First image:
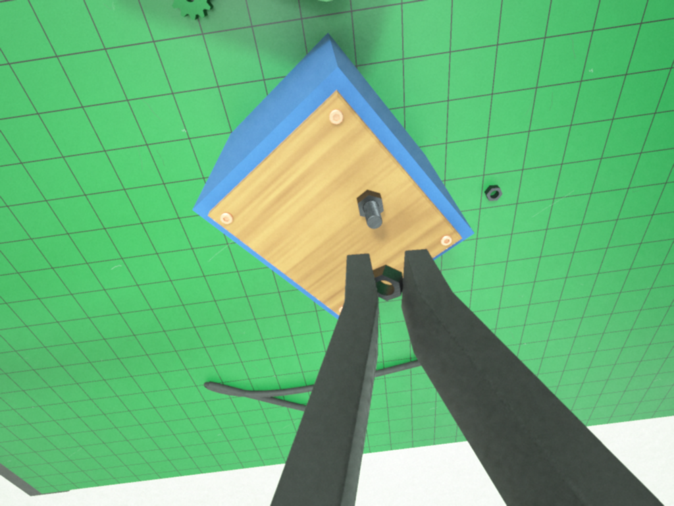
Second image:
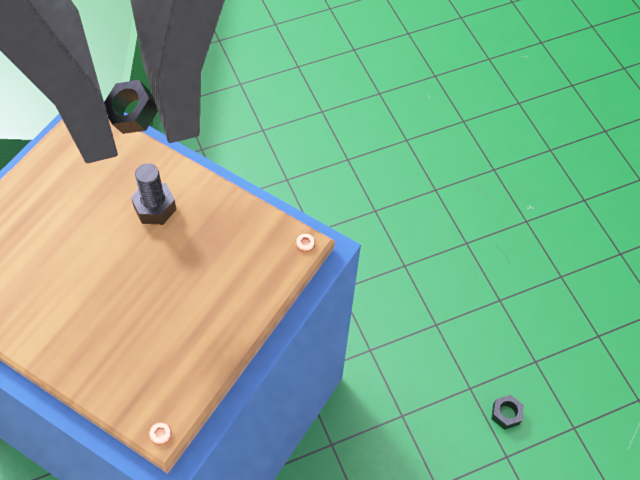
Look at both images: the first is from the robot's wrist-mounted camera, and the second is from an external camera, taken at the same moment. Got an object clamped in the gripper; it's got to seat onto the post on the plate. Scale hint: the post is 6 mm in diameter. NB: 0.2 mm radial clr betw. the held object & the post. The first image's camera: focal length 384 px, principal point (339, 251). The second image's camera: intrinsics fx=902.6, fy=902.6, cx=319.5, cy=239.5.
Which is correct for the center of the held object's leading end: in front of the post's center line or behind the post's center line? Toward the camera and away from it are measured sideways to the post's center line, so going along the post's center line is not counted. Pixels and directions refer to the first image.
behind

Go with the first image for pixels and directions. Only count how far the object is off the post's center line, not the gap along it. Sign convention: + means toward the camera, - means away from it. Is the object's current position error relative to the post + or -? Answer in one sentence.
The error is -.

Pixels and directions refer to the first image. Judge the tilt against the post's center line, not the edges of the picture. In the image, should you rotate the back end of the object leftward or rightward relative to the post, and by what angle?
Rightward, 22.2°

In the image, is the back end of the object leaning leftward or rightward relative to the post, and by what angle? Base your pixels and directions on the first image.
Leftward, 22.2°

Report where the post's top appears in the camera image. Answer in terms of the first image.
(374, 222)

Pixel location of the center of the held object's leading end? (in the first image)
(388, 277)

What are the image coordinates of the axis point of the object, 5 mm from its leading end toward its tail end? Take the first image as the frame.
(384, 288)

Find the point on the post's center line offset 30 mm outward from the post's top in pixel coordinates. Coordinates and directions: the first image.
(387, 274)

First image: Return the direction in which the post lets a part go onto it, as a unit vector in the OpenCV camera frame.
[-0.06, -0.59, 0.81]

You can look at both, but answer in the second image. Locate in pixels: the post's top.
(146, 172)

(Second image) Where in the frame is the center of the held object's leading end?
(137, 112)

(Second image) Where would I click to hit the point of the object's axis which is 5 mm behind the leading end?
(125, 102)

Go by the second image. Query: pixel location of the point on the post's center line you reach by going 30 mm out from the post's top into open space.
(127, 91)

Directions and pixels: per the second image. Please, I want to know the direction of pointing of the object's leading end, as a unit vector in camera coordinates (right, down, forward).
[0.31, 0.32, 0.90]

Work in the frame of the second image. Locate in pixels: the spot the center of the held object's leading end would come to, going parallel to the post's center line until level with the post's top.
(153, 183)

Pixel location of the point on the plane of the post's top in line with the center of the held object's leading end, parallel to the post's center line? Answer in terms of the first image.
(376, 230)

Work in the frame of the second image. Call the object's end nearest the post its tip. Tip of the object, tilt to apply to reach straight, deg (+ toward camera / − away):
4.8°

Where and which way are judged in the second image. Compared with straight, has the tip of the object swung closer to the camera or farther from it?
farther
